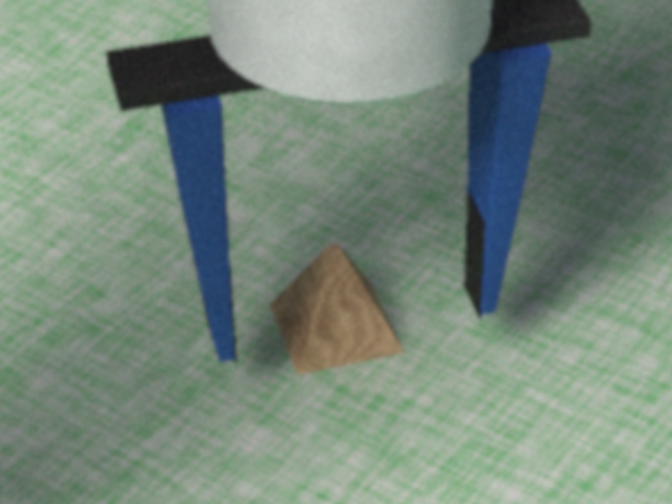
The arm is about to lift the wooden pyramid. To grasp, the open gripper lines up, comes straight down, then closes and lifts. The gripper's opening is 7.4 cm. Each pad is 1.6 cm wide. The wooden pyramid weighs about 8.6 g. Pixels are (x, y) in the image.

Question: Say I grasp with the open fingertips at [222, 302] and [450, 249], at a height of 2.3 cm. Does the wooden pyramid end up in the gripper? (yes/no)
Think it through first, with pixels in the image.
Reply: Way in: clear.
The fingers overlap it by 1.0 cm from their tips.
Width at the pads: 1.2 cm
Once gripped, the pads press on it about 25° from head-on.
Weight: about 8.6 g
Center of mass: [335, 306], 0.0 cm horizontally from the middle of where it's gripped
The pads can hold that.
Answer: yes
